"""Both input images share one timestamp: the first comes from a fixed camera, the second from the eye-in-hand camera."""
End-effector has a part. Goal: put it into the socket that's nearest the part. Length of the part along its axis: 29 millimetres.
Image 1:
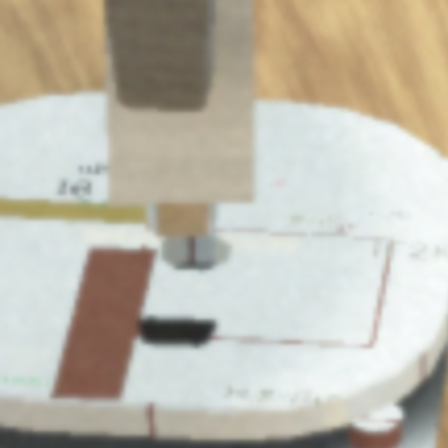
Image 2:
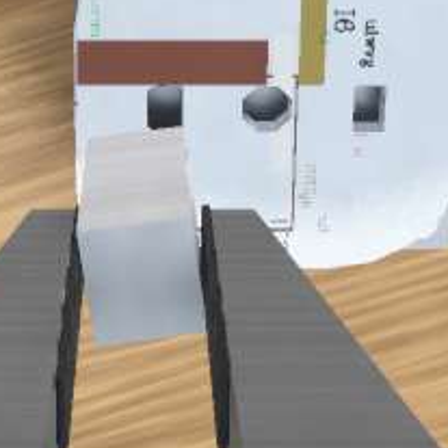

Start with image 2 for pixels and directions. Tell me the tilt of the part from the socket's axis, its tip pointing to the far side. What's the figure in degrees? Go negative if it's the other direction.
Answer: 0
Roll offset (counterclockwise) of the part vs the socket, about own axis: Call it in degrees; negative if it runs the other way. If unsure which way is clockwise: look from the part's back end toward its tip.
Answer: +8
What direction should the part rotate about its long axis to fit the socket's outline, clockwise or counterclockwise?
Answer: clockwise
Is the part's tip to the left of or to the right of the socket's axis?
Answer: left
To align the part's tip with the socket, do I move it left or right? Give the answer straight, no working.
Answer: right
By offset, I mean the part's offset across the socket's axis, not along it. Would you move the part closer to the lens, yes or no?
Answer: Yes
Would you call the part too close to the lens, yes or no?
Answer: No
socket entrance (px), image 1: (176, 331)
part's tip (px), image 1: (182, 226)
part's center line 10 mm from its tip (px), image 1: (180, 134)
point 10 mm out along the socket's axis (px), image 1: (174, 242)
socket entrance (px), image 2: (164, 109)
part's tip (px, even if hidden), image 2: (142, 159)
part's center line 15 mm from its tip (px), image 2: (142, 216)
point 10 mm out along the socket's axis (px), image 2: (166, 138)
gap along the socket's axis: 13.7 mm
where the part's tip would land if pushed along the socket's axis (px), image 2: (142, 117)
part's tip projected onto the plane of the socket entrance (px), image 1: (185, 350)
